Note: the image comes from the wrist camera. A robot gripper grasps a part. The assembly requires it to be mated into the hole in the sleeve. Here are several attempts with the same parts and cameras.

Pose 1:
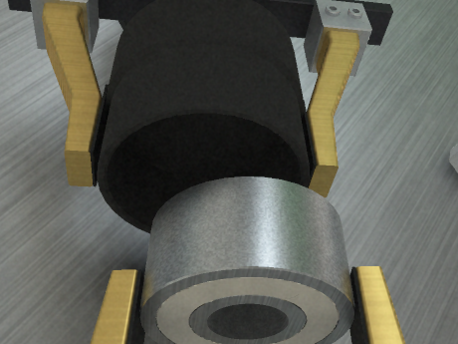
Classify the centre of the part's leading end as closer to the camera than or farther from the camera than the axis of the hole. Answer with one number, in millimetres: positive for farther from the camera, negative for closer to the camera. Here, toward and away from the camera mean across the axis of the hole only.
+9.7

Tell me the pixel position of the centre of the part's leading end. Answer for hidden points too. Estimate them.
(247, 236)

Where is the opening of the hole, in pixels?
(205, 184)

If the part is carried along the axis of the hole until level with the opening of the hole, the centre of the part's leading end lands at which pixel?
(245, 208)

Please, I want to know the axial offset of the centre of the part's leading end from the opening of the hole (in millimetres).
8.2 mm

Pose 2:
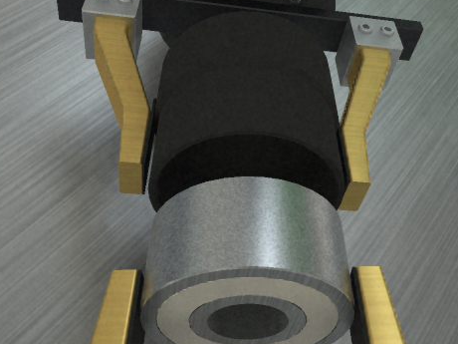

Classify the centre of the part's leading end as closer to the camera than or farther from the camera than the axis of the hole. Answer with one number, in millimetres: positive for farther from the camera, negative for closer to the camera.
0.0

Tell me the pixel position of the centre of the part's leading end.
(247, 236)

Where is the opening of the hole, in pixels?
(246, 197)

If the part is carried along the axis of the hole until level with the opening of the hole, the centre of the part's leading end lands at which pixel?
(246, 197)

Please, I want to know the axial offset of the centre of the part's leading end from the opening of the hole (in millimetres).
11.5 mm

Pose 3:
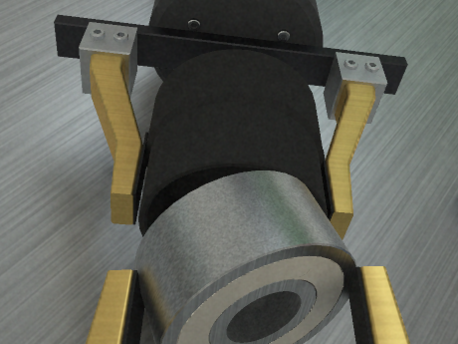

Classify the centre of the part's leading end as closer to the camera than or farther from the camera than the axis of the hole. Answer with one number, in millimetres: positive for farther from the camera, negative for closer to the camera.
-8.4

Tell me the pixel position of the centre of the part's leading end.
(229, 241)

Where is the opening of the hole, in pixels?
(233, 227)

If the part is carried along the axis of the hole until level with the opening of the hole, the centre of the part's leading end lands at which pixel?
(230, 207)

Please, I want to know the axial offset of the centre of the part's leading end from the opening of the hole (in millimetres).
10.3 mm

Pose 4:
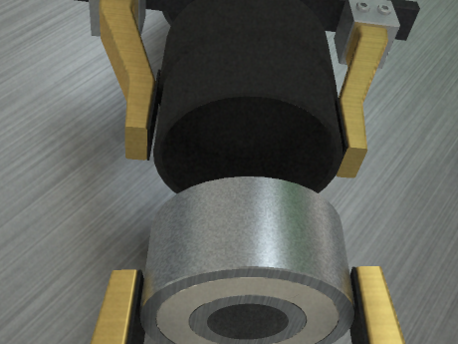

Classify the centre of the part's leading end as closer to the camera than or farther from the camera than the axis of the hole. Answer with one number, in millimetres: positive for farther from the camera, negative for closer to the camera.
+2.6

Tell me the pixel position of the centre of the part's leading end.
(247, 236)

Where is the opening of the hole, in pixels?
(248, 161)

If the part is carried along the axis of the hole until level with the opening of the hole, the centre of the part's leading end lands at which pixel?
(246, 167)

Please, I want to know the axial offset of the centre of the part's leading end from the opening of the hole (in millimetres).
21.2 mm

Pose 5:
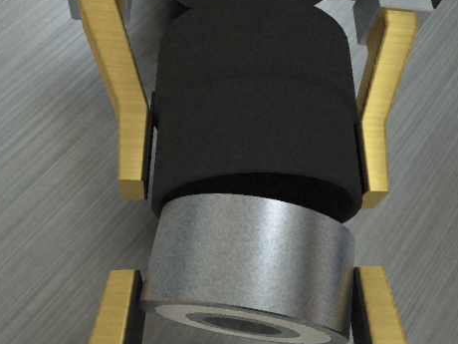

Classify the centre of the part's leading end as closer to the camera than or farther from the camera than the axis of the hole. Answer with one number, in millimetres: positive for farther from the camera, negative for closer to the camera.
-0.1

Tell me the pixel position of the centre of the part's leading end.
(257, 231)

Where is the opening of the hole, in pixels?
(257, 211)

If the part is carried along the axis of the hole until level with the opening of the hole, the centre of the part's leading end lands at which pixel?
(256, 211)

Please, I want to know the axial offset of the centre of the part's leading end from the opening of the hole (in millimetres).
4.9 mm

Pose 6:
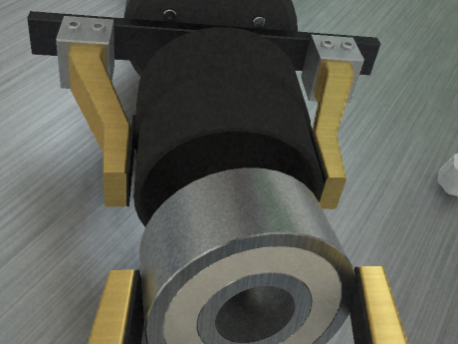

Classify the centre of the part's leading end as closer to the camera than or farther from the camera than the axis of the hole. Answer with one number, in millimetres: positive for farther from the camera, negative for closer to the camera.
0.0

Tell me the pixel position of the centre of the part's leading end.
(235, 244)

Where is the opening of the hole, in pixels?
(230, 198)

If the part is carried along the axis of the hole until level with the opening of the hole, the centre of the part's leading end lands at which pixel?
(230, 198)

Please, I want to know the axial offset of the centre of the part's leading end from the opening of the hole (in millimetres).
14.7 mm

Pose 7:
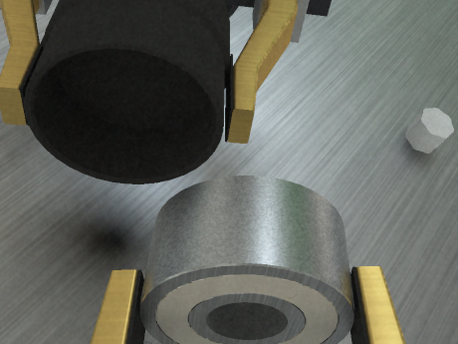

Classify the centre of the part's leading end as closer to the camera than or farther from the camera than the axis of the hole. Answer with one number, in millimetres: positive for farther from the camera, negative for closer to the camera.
+9.5

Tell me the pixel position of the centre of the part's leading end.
(249, 236)

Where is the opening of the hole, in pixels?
(126, 122)

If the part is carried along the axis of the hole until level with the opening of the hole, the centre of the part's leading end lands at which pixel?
(247, 156)

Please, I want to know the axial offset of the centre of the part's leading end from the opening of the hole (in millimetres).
25.8 mm

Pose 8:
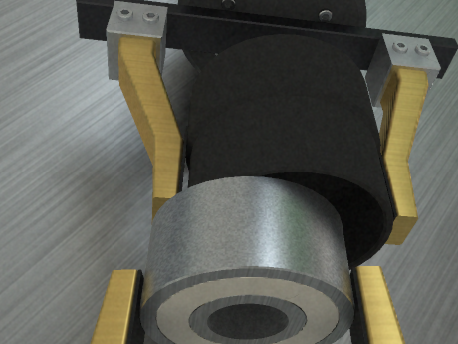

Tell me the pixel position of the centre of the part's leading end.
(247, 236)

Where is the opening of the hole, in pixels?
(288, 234)

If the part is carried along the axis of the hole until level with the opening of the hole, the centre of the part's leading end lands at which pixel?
(247, 235)

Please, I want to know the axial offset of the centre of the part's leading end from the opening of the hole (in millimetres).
0.2 mm
